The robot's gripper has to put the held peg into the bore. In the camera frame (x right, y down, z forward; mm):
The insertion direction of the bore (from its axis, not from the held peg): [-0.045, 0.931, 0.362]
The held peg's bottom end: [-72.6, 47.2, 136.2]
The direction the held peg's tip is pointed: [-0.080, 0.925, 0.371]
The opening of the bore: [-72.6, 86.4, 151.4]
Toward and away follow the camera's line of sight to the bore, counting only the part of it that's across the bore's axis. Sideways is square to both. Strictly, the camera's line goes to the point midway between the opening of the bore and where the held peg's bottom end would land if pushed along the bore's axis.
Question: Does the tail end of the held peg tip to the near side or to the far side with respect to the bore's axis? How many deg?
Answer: 2 deg to the near side
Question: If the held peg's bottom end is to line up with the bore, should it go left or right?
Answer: Right
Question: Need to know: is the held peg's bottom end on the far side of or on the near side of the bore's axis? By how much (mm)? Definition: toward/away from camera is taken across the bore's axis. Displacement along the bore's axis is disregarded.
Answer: 1.0 mm to the far side
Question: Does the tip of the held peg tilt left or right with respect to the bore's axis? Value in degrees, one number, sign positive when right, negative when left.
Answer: -1
